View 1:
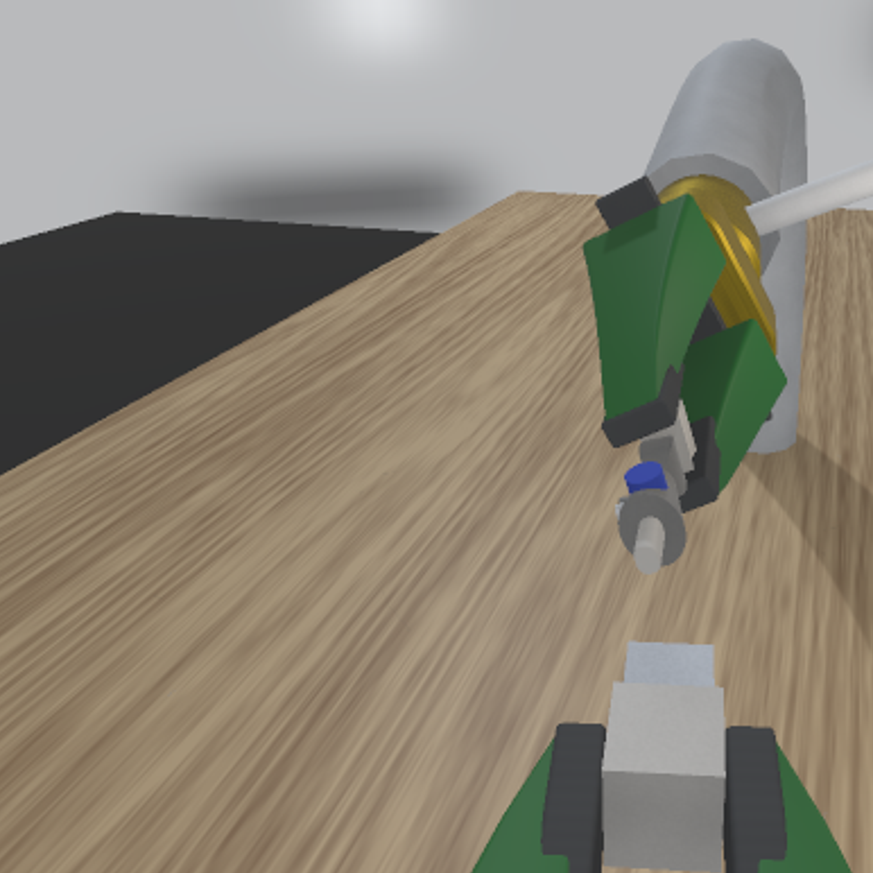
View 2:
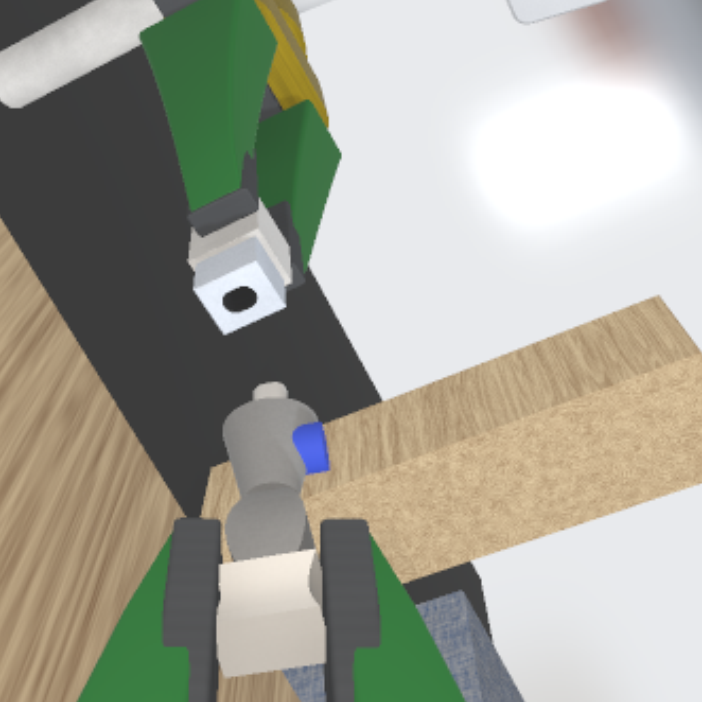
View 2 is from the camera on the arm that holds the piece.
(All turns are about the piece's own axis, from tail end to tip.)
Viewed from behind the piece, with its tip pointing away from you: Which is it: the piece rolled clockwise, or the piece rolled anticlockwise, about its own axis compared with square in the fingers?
anticlockwise

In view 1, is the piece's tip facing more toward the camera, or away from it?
toward
